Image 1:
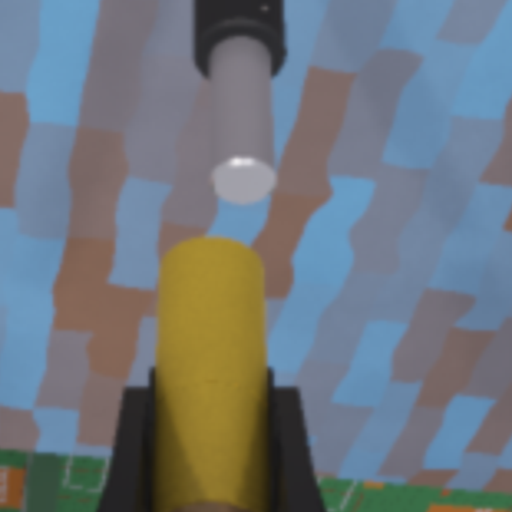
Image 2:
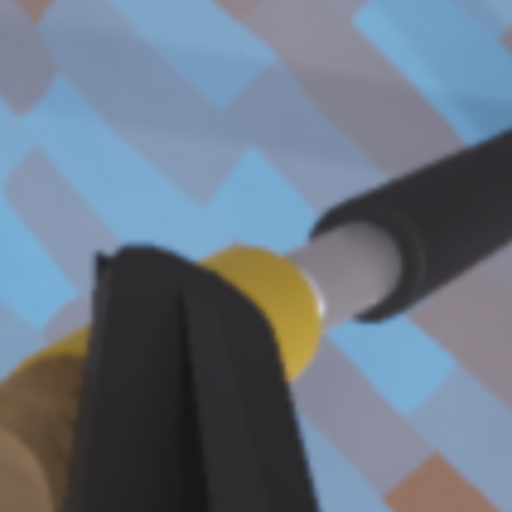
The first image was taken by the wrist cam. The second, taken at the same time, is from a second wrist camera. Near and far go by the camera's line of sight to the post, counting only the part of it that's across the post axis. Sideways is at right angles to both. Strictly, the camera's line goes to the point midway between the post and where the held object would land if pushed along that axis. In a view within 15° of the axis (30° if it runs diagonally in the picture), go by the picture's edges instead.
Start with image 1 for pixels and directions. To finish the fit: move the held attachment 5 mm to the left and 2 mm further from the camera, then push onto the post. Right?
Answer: No. That move goes the wrong way. Tilt the held attachment's rear end 3 degrees further from the camera, pivoting on its leading end. Shift the held attachment 5 mm to the right and 2 mm further from the camera. Then push it straight on.
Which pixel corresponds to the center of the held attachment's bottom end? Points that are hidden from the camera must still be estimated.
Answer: [211, 270]
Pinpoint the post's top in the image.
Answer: [243, 184]
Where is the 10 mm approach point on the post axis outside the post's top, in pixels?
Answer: [244, 236]
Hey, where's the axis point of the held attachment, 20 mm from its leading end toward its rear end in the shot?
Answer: [211, 389]
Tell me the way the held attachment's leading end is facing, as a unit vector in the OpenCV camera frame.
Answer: [0.00, -0.72, 0.70]
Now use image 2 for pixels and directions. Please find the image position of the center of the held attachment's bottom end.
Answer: [250, 317]
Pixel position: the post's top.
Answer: [277, 307]
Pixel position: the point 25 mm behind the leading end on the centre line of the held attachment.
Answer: [150, 384]
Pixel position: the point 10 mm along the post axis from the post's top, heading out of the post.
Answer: [241, 327]
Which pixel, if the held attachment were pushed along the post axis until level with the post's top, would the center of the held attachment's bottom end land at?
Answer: [314, 283]
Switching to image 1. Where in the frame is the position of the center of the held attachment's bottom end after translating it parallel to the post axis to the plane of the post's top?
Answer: [211, 175]
